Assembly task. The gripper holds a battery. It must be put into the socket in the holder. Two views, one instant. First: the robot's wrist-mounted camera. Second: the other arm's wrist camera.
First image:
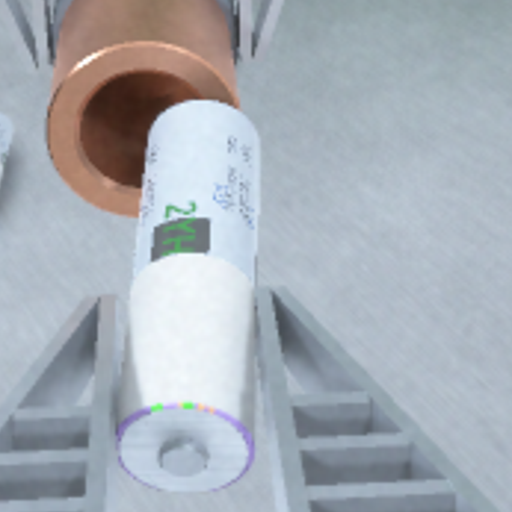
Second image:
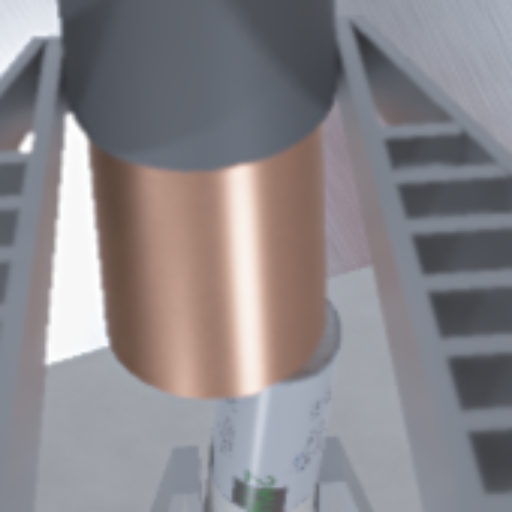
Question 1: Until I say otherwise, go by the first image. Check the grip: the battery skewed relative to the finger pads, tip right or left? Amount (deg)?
5.0° right
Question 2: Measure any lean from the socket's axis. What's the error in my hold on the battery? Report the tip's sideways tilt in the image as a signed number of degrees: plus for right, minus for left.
4.9°
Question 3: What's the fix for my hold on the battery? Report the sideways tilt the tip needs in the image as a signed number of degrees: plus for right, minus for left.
-4.9°
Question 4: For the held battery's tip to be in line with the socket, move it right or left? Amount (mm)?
7.7 mm left
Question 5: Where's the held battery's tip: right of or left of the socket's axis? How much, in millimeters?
7.7 mm right
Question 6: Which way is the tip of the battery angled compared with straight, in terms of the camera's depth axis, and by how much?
Toward the camera, 12.2°
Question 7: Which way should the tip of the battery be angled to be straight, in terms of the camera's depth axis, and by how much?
Away from the camera, 12.2°
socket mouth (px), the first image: [144, 133]
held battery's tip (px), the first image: [203, 142]
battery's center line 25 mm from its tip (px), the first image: [194, 277]
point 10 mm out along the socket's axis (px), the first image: [144, 168]
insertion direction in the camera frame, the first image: [-0.02, -0.41, 0.91]
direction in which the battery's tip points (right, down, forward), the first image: [0.06, -0.59, 0.80]
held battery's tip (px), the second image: [281, 325]
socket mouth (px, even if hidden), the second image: [215, 312]
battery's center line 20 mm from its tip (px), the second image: [269, 421]
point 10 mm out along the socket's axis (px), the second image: [219, 378]
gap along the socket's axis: 2.8 mm
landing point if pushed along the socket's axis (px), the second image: [281, 306]
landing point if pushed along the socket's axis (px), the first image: [202, 132]
